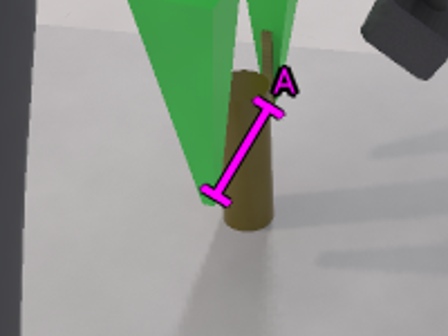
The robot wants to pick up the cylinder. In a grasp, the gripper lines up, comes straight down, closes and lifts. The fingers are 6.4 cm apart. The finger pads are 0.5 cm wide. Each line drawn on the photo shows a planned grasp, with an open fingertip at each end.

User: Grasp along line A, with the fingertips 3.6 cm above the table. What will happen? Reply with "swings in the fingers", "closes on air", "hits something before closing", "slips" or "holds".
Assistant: holds
